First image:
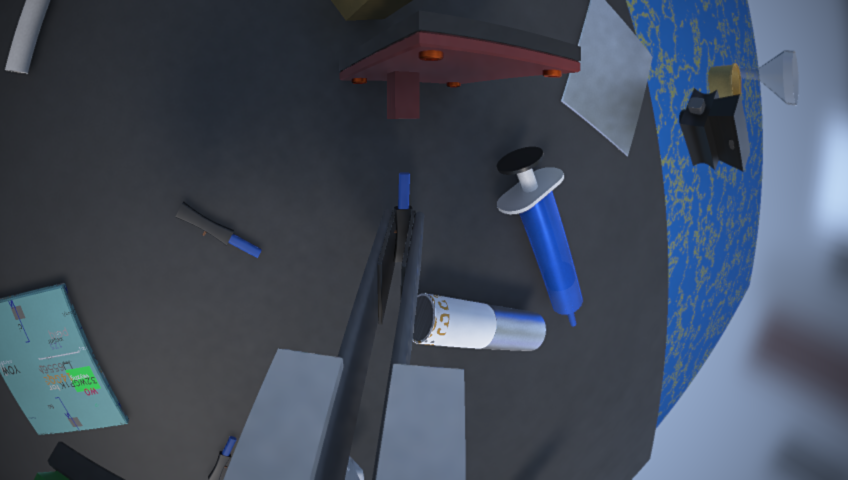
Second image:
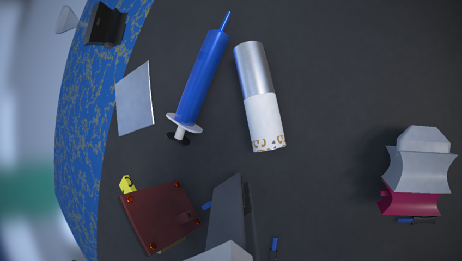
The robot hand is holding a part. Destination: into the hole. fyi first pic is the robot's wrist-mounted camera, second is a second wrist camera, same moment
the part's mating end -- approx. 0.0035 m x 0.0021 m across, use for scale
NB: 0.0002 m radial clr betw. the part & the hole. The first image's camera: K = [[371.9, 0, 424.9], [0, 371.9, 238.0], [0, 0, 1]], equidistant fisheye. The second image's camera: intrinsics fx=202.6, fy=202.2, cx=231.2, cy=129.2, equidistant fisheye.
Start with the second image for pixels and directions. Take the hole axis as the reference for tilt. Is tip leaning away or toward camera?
toward

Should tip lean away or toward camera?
away

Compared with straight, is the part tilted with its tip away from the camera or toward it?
It's tilted with its tip toward the camera.
